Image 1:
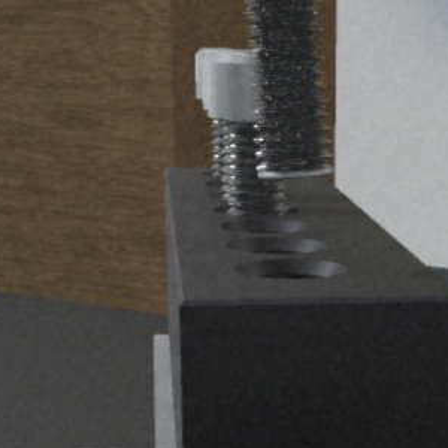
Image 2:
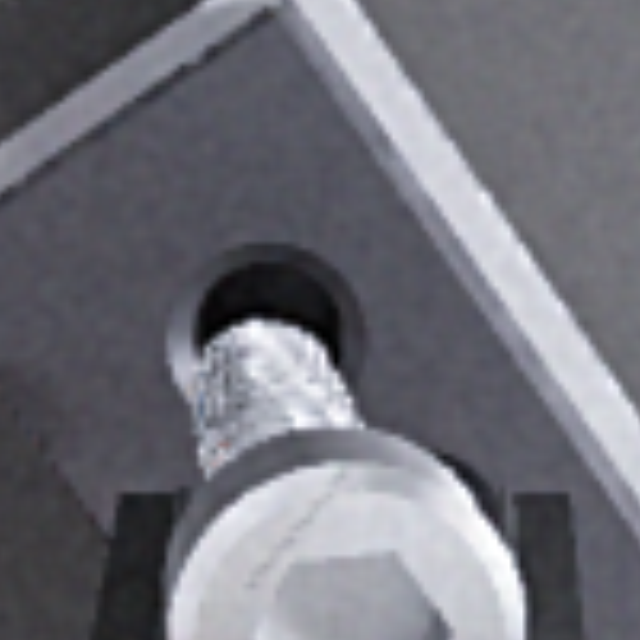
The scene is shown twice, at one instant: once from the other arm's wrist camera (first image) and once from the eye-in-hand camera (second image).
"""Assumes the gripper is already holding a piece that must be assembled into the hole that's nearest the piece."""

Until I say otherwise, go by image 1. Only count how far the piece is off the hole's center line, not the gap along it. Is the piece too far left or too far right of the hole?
right

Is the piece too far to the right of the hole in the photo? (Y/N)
Y

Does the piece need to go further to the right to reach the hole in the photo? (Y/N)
N

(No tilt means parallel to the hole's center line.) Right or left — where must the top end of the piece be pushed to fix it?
It must be pushed to the right.

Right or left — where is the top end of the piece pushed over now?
It is pushed over to the left.

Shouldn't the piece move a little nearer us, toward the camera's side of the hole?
Yes

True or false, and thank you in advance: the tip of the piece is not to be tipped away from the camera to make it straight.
False

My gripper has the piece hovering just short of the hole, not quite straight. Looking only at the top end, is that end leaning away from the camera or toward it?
Away from the camera.

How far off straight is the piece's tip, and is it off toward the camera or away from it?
1.9°, toward the camera
